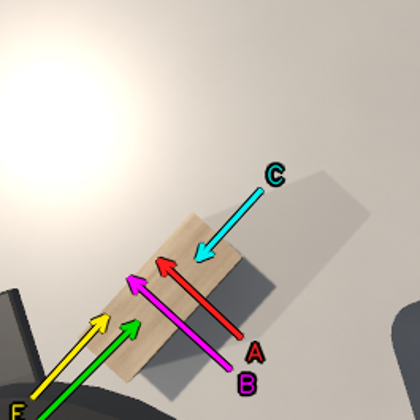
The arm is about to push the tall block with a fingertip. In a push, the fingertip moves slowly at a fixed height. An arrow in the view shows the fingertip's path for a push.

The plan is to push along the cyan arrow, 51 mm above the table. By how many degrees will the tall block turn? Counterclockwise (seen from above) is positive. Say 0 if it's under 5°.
0
